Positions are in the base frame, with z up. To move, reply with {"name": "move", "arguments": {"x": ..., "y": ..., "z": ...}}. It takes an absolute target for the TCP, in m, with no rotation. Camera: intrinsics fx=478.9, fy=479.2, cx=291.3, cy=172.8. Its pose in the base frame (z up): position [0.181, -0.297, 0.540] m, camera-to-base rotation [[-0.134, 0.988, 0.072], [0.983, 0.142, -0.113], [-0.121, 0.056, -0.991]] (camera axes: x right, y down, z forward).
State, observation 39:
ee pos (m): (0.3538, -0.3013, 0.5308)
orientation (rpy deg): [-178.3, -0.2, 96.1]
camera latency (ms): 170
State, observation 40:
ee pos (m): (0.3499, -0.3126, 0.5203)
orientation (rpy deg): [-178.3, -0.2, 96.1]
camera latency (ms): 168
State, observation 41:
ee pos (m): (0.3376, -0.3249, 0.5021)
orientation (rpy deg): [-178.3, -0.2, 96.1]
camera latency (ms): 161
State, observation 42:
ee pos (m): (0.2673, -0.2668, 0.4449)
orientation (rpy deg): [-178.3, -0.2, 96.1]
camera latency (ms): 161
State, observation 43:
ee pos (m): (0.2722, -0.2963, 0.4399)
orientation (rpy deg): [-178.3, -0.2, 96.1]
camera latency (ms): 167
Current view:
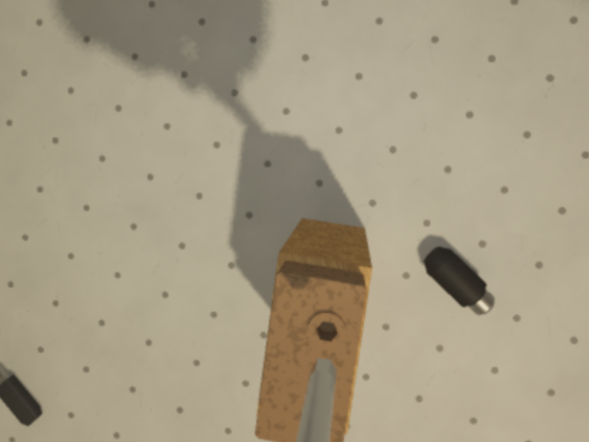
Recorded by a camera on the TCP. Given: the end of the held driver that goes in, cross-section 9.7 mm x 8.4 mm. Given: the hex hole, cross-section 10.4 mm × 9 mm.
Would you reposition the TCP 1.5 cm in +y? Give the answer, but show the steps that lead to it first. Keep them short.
Now at (0.2722, -0.2963, 0.4399)
Move by (0.0000, 0.0150, 0.0000)
x: 0.2722 + 0.0000 = 0.2722
y: -0.2963 + 0.0150 = -0.2813
z: 0.4399 + 0.0000 = 0.4399
Answer: {"name": "move", "arguments": {"x": 0.2722, "y": -0.2813, "z": 0.4399}}
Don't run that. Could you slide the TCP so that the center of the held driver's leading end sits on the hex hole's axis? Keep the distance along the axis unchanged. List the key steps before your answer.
Now at (0.2722, -0.2963, 0.4399)
Move by (0.0019, -0.0006, 0.0000)
x: 0.2722 + 0.0019 = 0.2741
y: -0.2963 - 0.0006 = -0.2969
z: 0.4399 + 0.0000 = 0.4399
Answer: {"name": "move", "arguments": {"x": 0.2741, "y": -0.2969, "z": 0.4399}}
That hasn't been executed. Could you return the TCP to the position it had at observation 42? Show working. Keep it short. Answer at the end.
Now at (0.2722, -0.2963, 0.4399)
Move by (-0.0049, 0.0295, 0.0050)
x: 0.2722 - 0.0049 = 0.2673
y: -0.2963 + 0.0295 = -0.2668
z: 0.4399 + 0.0050 = 0.4449
Answer: {"name": "move", "arguments": {"x": 0.2673, "y": -0.2668, "z": 0.4449}}
